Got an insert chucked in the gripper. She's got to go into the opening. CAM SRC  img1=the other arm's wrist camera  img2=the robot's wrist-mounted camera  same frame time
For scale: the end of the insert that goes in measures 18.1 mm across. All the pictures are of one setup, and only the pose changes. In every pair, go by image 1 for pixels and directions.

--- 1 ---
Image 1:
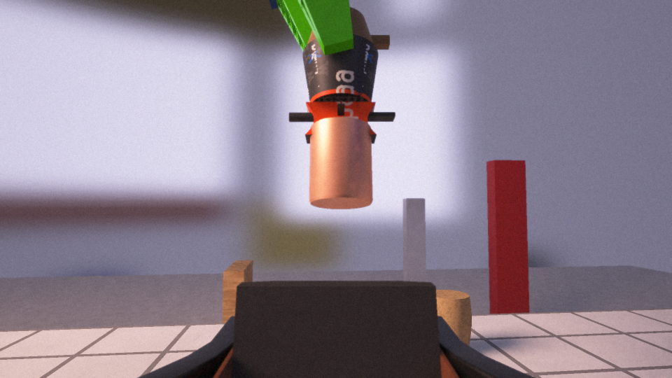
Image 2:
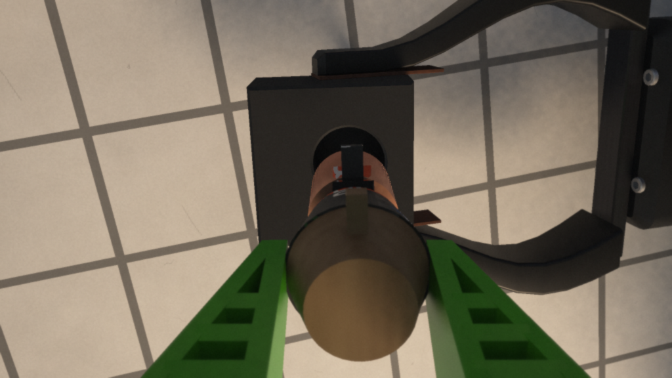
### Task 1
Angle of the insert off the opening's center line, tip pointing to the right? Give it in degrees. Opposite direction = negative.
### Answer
0

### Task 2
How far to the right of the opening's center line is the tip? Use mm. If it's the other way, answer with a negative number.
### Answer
0.0

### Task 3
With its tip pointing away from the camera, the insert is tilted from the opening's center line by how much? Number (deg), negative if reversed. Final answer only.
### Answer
0
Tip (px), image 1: (340, 203)
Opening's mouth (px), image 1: (341, 281)

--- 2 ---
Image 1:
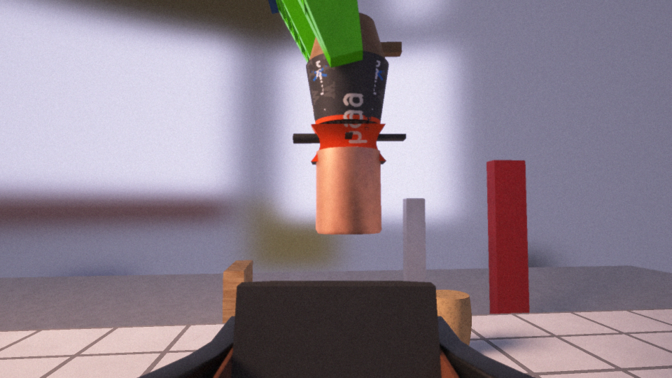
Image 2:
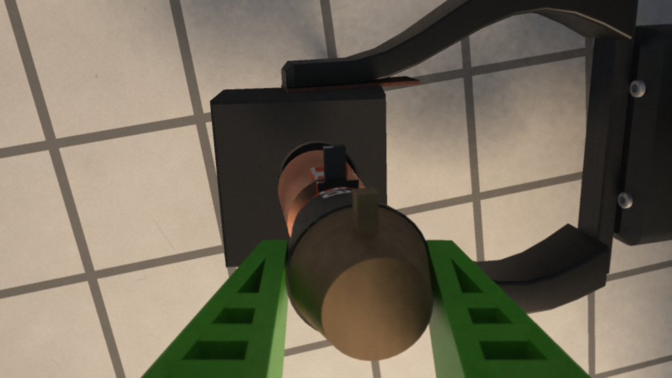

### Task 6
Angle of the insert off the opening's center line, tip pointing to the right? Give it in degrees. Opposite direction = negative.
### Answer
0

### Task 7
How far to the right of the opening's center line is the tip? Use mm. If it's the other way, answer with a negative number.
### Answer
2.2

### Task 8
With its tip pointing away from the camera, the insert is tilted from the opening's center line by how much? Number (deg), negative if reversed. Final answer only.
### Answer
10
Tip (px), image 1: (348, 232)
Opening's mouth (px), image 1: (341, 281)

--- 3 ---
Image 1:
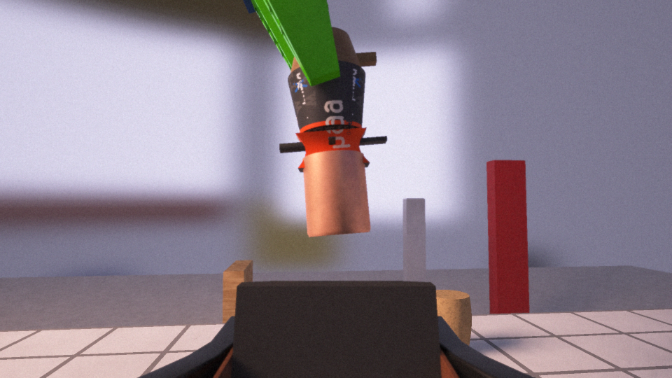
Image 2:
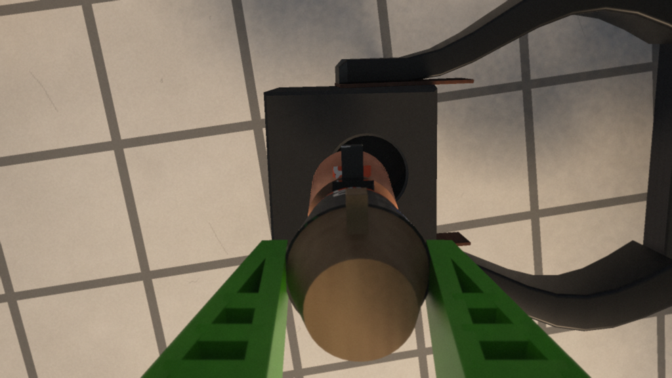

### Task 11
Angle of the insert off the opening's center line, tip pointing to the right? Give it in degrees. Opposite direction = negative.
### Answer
5

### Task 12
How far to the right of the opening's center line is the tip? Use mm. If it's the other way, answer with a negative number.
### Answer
-0.4

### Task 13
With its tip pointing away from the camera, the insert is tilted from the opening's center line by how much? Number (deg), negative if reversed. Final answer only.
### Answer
6
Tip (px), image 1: (339, 234)
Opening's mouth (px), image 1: (341, 281)

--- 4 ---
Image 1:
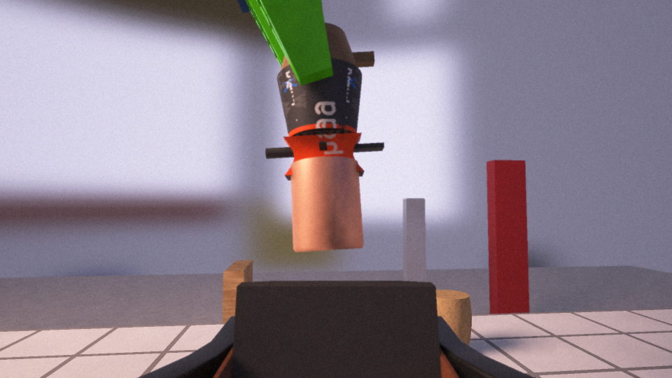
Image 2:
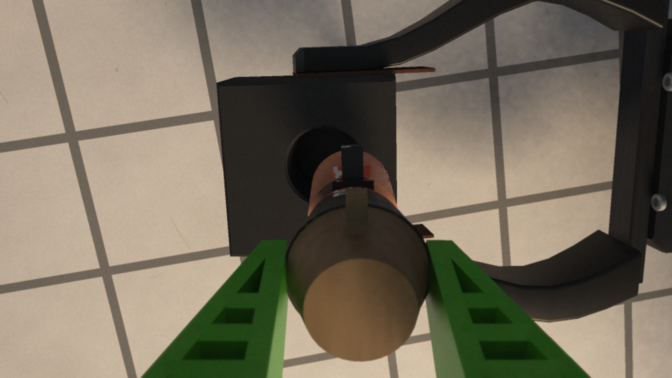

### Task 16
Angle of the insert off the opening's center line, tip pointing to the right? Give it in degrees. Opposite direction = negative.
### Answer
3

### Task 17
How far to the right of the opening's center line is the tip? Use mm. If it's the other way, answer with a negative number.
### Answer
-3.2

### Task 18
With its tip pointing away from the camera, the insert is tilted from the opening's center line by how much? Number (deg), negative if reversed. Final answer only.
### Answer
4
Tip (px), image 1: (328, 250)
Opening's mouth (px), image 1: (341, 281)
